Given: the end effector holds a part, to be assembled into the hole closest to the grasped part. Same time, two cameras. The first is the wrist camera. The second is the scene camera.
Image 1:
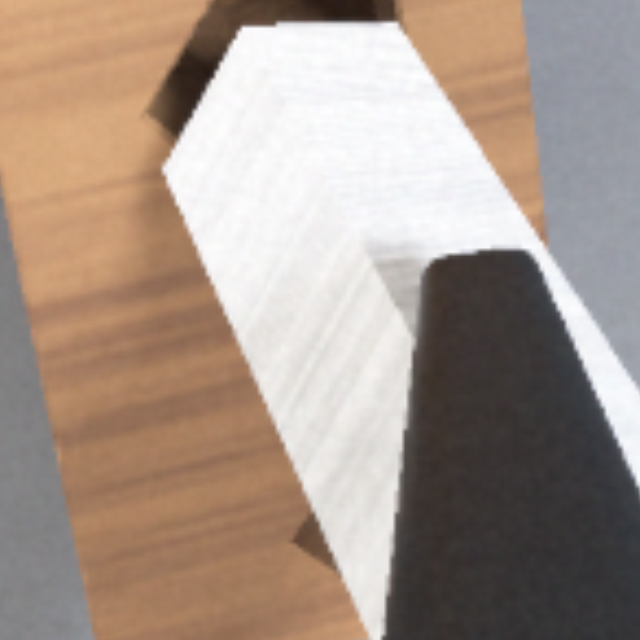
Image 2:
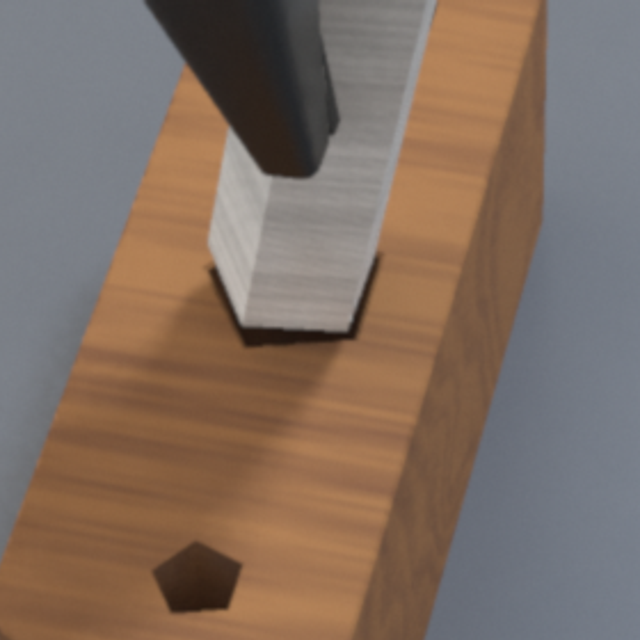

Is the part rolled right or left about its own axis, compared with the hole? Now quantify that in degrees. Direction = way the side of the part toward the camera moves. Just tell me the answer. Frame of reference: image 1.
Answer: Right, 2°
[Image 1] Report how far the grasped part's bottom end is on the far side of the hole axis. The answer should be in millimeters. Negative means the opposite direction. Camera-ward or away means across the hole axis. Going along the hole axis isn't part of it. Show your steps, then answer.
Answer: Image 1: tip at [298, 125], hole at [289, 85]
Image 2: tip at [292, 270], hole at [295, 283]
Let g be the gap along the axis, d the offset away from image 1's camera, and s the offset to the right in image 1
s ≈ 0.0 mm
In image 1 it looks 2.6 mm out along the axis: 0.61 g + 0.79 d = 2.6
In image 2 it looks 1.4 mm out along the axis: 0.64 g - 0.75 d - 0.18 s = 1.4
Solving: g = 3.2 mm, d = 0.8 mm
Final answer: +0.8
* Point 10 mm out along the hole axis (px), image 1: [311, 182]
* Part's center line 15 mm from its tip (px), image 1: [375, 267]
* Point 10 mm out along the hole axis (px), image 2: [291, 222]
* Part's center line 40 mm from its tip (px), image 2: [346, 17]
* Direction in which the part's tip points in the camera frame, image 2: [-0.17, 0.54, 0.82]
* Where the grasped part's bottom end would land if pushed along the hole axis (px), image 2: [293, 289]
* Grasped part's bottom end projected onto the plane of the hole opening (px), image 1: [291, 95]
